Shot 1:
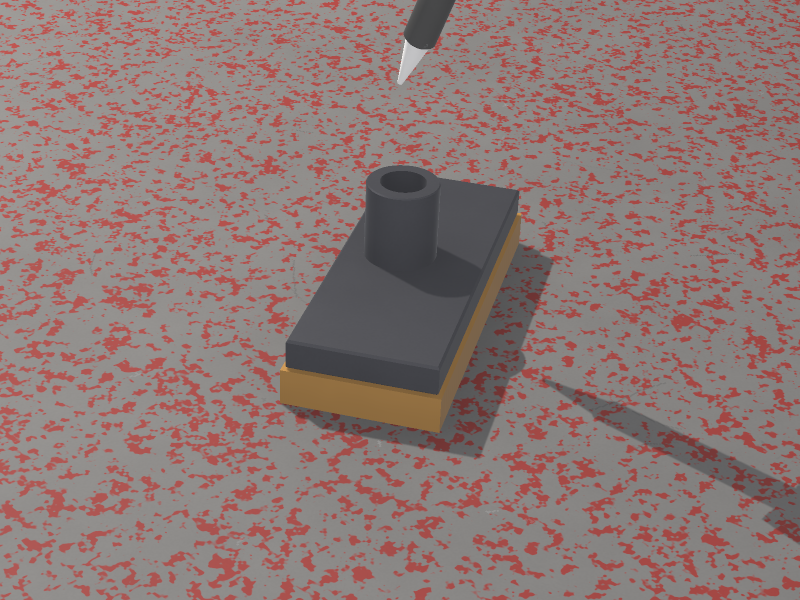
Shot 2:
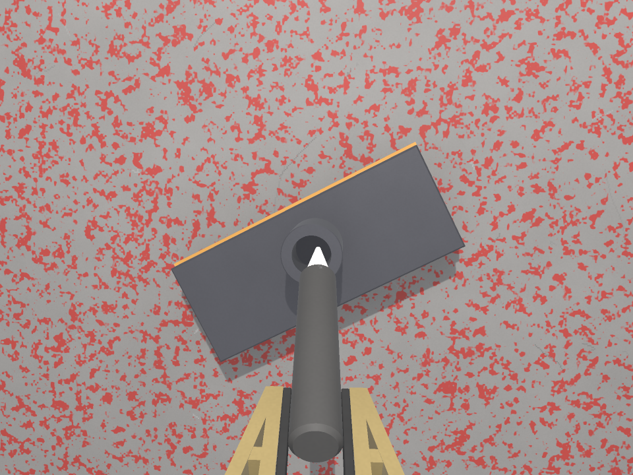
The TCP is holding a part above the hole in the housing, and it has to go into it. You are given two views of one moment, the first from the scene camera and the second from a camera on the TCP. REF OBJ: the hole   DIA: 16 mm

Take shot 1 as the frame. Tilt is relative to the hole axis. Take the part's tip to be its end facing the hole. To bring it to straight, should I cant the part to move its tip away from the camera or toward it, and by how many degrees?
Tip toward the camera, 12°
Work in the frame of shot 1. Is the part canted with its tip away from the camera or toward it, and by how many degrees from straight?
Tip away from the camera, 12°
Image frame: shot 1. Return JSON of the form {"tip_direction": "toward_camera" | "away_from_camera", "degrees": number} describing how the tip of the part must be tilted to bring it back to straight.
{"tip_direction": "toward_camera", "degrees": 12}
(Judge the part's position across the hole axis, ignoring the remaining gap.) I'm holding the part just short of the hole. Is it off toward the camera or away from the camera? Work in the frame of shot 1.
It's off away from the camera.
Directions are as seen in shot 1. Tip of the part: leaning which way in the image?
Left
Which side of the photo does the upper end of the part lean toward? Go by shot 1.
The right.
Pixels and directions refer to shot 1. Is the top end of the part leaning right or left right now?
Right
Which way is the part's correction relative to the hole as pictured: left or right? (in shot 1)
Right
